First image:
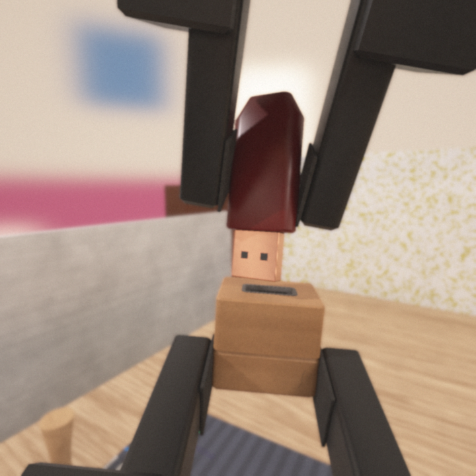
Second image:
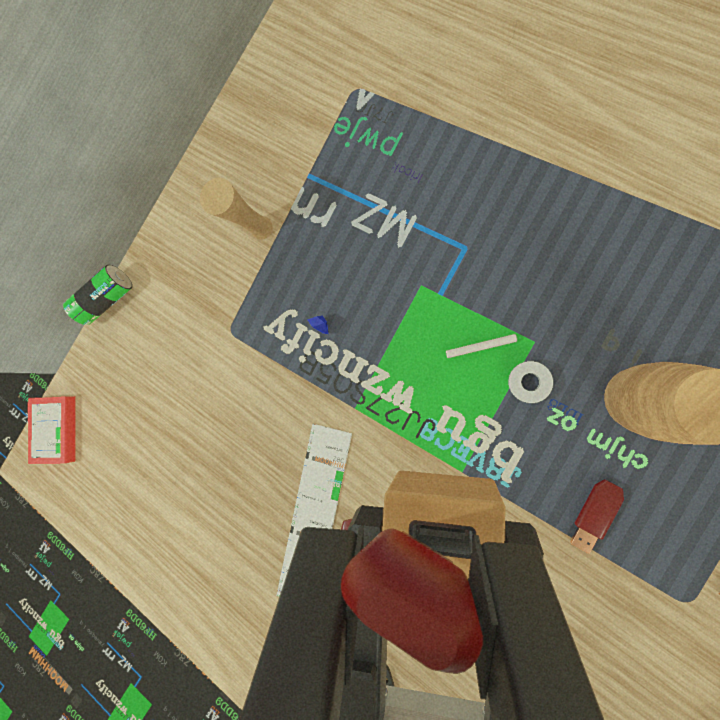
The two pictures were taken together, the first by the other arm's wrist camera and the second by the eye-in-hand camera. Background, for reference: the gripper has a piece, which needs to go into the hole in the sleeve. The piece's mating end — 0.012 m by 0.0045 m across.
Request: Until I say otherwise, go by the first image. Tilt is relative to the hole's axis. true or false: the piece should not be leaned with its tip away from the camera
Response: false

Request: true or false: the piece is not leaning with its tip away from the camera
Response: true

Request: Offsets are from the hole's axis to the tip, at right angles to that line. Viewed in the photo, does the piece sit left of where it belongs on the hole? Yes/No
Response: Yes

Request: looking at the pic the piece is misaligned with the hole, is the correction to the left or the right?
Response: to the right

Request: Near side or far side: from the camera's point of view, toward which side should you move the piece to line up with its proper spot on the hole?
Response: Far side

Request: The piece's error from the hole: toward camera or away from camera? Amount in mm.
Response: Toward camera, 2.8 mm.
